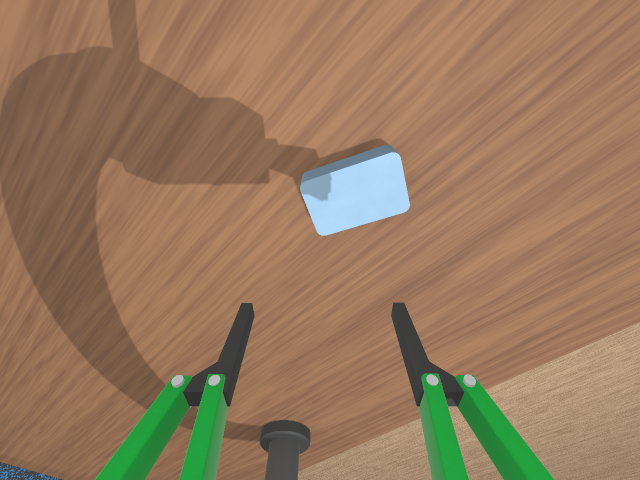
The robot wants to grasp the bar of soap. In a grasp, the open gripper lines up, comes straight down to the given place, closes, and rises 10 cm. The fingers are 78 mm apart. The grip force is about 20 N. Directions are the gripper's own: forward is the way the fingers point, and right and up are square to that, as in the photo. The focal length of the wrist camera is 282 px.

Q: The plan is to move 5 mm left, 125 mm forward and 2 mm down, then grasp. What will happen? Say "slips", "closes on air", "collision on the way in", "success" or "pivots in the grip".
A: collision on the way in

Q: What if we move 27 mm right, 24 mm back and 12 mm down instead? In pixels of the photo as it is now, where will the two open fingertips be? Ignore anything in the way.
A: (299, 361) and (452, 361)

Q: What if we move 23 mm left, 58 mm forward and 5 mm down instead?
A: (240, 258) and (344, 258)

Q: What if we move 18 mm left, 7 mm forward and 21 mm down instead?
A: (231, 325) and (356, 325)

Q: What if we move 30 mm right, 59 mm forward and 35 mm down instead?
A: (311, 287) and (408, 287)

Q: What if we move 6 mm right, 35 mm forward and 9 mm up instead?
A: (272, 260) and (391, 259)

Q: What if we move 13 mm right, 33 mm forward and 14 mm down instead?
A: (284, 289) and (397, 289)

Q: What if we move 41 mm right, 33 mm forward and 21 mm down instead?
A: (325, 297) and (437, 296)

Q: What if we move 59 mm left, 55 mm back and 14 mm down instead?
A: (90, 429) and (274, 429)
